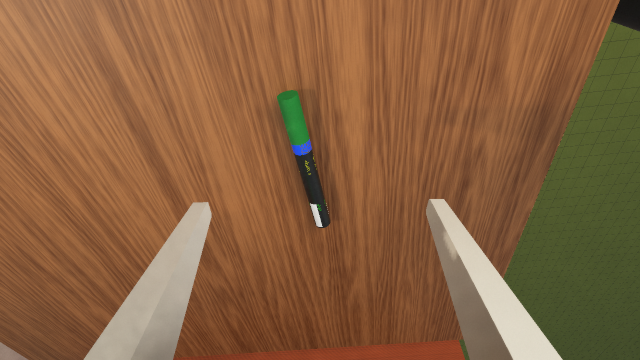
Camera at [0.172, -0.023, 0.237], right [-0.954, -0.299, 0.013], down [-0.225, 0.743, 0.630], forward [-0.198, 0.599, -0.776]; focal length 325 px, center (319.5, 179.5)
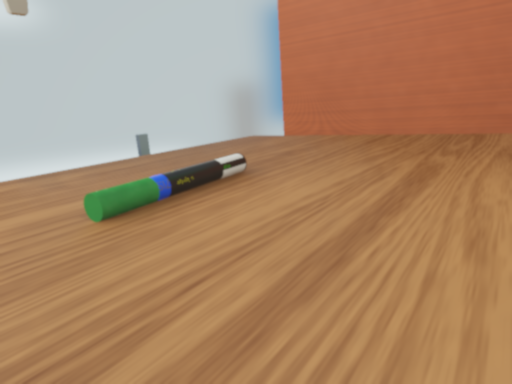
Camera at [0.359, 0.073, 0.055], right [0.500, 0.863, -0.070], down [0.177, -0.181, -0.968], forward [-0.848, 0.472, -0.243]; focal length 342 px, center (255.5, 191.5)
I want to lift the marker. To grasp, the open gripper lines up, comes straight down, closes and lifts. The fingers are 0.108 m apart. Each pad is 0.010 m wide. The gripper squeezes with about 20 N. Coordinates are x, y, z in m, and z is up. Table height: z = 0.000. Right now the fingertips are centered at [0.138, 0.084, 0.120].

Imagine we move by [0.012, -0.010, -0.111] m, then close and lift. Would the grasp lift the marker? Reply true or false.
false

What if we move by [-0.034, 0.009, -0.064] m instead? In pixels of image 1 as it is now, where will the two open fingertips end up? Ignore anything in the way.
[282, 162] and [439, 160]

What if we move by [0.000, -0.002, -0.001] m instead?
[211, 202] and [428, 199]
